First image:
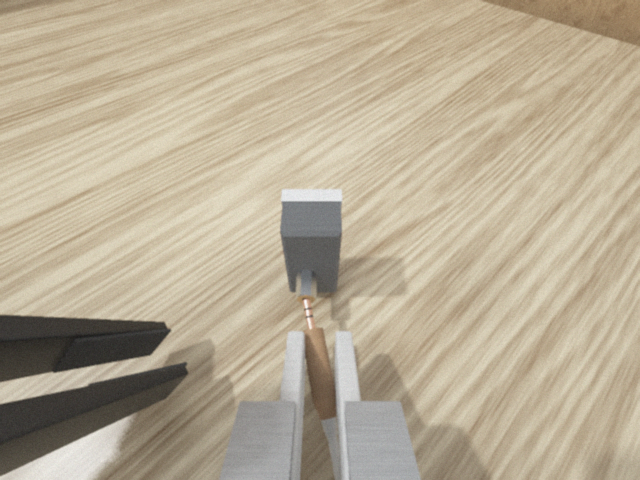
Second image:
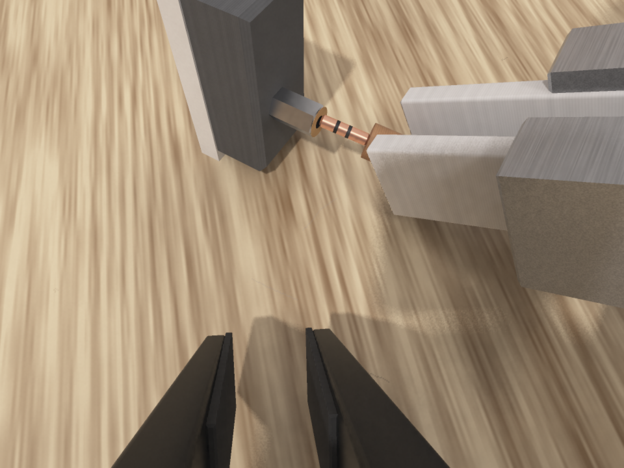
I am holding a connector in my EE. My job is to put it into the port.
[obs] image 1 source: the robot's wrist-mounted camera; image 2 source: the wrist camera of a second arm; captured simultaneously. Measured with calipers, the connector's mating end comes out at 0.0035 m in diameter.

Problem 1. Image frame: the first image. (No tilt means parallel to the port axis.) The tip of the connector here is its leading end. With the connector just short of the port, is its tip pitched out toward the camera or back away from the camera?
Out toward the camera

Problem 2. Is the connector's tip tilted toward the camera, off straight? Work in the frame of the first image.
Yes.

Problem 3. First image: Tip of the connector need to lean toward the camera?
No

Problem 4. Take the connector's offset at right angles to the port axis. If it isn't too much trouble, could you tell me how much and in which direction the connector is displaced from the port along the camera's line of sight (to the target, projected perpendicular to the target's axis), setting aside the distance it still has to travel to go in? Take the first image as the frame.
1.0 mm toward the camera

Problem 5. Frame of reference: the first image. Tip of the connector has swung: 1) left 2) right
1

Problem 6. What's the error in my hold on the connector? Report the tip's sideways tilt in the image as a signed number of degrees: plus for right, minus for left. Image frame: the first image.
-12°

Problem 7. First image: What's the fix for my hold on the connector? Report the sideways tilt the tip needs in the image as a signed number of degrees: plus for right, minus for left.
12°
